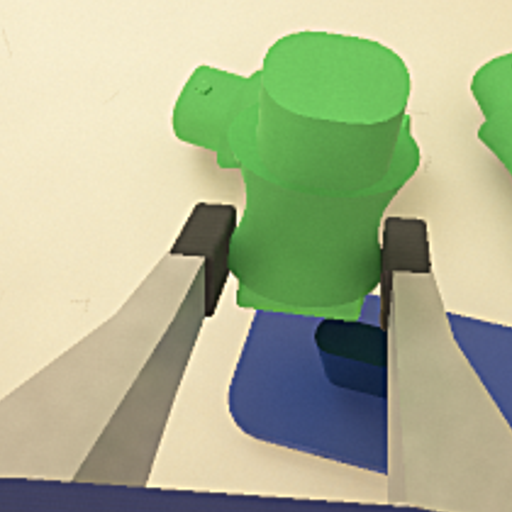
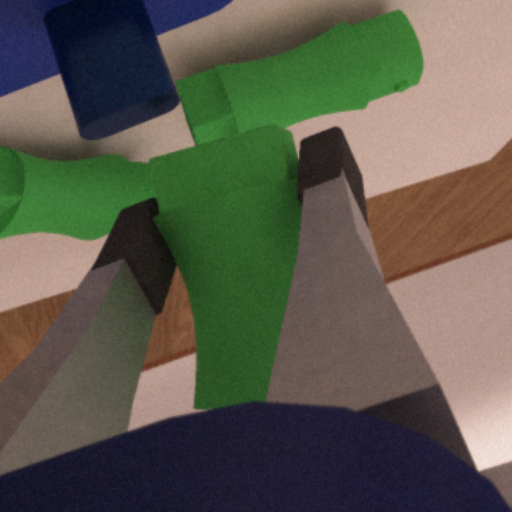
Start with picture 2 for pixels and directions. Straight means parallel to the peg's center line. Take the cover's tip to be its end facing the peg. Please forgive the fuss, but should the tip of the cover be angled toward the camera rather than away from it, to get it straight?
No
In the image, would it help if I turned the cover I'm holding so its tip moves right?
No
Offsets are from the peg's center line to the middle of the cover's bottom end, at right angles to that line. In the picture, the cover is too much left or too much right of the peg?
Too much right
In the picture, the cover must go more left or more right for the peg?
More left
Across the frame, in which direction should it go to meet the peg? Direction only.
left
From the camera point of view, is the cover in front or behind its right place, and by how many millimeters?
Behind, 5 mm
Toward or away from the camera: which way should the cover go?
Toward the camera
